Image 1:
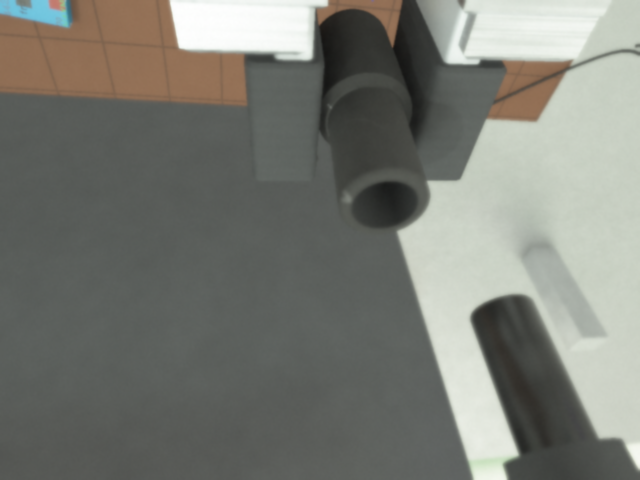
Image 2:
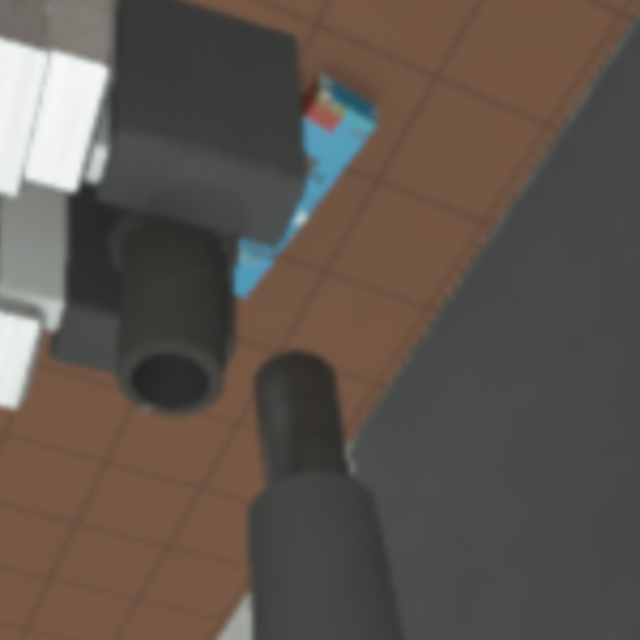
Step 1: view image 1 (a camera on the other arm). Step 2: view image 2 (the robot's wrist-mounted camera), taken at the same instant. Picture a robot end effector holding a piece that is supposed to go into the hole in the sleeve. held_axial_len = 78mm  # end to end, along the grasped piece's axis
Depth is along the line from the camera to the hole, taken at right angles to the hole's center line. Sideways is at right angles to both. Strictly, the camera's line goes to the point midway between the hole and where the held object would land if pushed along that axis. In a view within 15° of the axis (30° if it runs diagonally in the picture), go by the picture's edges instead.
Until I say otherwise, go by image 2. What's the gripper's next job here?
Swing the piece's tail end 4 degrees left and 3 degrees farther from the camera, pivoting on its tip. Move the piece 12.7 mm left and 11.9 mm farther from the camera. Then slide it straight in.
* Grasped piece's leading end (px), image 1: (500, 309)
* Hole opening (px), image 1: (384, 206)
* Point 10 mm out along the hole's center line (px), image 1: (399, 270)
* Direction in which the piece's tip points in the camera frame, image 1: [-0.13, -0.80, 0.59]
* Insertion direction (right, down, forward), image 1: [-0.06, -0.76, 0.65]
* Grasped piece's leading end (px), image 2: (294, 380)
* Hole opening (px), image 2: (170, 382)
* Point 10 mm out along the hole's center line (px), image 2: (168, 455)
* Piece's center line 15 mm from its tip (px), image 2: (309, 498)
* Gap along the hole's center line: 10.1 mm
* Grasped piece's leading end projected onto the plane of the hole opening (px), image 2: (293, 304)
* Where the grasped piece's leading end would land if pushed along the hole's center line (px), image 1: (477, 248)
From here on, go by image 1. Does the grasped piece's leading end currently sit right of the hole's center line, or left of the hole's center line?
Right
